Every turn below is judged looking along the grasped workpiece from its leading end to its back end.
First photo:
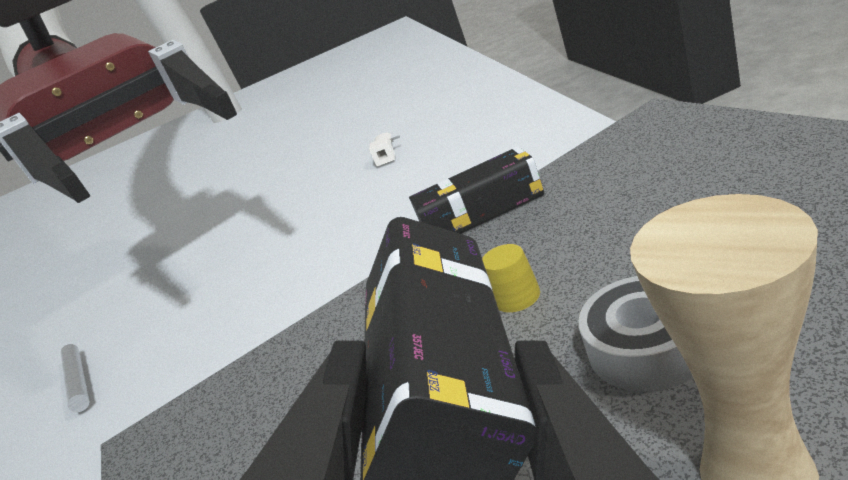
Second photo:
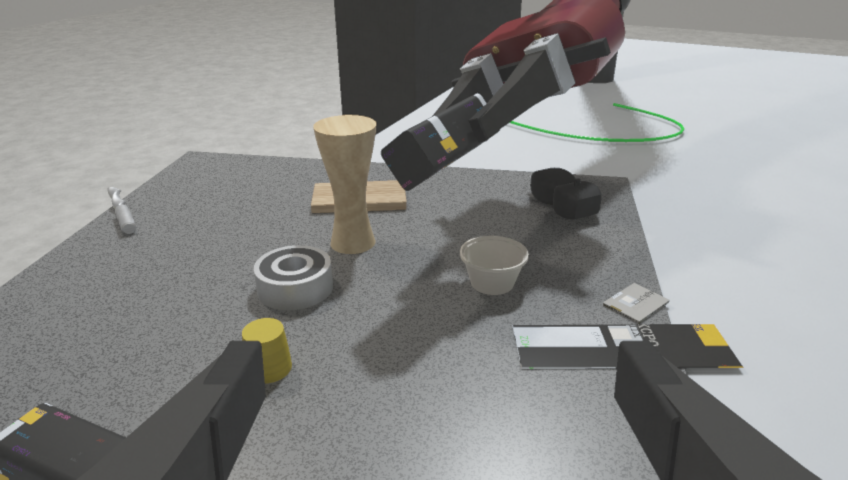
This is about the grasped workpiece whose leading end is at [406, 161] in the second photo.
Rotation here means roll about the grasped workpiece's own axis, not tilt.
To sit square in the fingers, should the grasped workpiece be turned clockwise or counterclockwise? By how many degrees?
Clockwise, 19.9°

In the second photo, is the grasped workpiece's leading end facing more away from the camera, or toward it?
Toward
